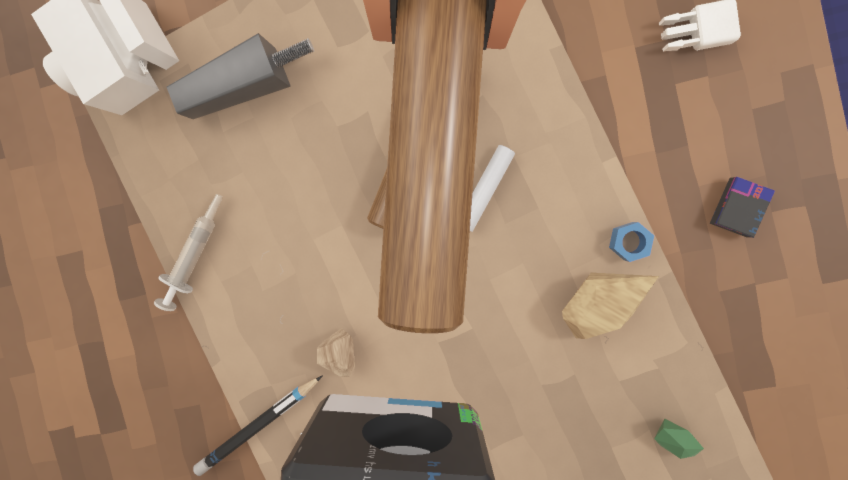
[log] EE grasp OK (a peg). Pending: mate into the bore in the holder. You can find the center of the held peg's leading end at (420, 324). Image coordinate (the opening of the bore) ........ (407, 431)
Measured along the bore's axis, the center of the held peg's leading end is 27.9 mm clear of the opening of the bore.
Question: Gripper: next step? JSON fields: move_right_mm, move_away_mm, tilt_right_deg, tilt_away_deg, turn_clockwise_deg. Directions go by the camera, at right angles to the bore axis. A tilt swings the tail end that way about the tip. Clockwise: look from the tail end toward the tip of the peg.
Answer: {"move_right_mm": -1.4, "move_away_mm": -2.2, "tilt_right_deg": 0, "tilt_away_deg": 0, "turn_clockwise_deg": 0}
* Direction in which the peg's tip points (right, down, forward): [-0.07, 1.00, 0.05]
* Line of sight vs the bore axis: 65°
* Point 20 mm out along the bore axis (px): (412, 356)
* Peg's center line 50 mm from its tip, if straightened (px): (433, 131)
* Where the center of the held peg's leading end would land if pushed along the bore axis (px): (412, 428)
